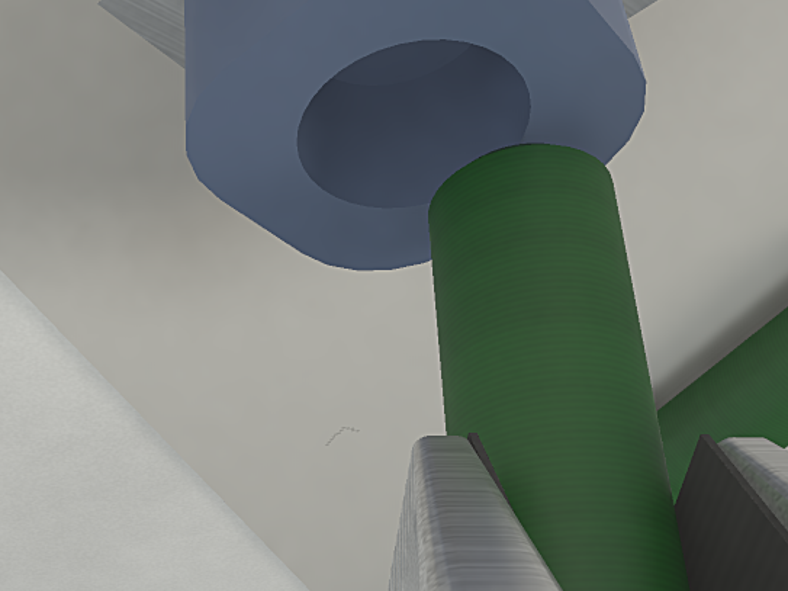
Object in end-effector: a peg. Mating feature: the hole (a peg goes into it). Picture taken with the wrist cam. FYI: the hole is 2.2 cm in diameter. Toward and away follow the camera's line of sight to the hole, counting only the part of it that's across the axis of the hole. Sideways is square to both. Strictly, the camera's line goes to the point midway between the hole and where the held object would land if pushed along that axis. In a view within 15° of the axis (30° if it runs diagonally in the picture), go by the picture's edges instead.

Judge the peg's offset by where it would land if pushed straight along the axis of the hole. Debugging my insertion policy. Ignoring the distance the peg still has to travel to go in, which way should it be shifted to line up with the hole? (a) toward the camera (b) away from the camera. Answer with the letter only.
a
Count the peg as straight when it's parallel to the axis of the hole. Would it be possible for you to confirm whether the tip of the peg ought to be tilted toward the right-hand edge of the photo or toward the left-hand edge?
It ought to be tilted toward the left-hand edge.
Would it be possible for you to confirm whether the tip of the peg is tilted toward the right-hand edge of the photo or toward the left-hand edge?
It is tilted toward the right-hand edge.
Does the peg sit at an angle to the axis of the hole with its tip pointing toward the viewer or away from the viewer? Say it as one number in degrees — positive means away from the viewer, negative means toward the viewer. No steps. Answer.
-0.5
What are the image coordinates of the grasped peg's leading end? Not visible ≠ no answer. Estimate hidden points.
[516, 190]
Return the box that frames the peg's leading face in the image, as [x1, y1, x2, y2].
[447, 143, 588, 232]
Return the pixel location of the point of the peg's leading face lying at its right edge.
[588, 176]
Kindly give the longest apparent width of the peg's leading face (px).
144 px
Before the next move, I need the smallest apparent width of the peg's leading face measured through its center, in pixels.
85 px
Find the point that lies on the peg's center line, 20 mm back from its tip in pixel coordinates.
[539, 360]
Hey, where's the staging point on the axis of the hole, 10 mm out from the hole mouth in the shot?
[423, 213]
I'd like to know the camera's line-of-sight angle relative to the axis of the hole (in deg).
46.8°
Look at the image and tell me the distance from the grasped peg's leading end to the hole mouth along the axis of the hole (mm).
1.6 mm
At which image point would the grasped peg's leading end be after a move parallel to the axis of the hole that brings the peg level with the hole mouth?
[513, 178]
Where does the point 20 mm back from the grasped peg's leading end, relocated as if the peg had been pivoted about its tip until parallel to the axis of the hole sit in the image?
[550, 357]
